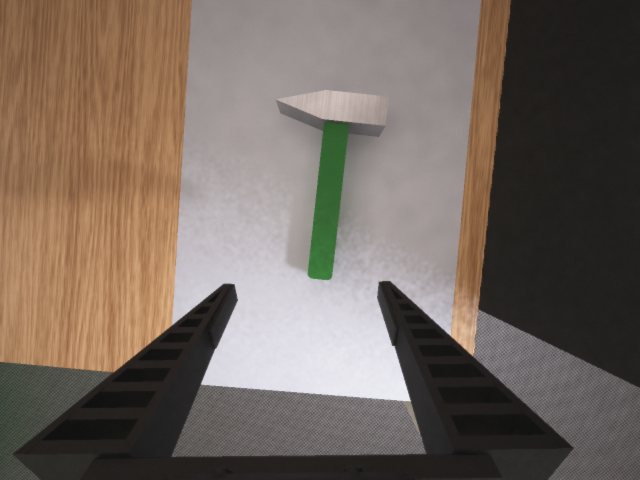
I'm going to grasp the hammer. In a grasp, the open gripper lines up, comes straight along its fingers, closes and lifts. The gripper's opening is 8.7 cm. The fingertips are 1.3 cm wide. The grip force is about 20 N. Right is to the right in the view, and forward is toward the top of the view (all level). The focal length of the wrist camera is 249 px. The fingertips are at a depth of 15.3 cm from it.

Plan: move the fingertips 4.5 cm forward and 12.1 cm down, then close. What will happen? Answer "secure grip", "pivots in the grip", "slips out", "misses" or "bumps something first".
pivots in the grip

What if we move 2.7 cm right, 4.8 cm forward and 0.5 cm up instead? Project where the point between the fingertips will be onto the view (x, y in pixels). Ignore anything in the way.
(352, 211)

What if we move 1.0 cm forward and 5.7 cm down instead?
(311, 262)

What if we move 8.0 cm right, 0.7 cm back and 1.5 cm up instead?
(450, 309)

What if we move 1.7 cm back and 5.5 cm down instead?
(310, 295)
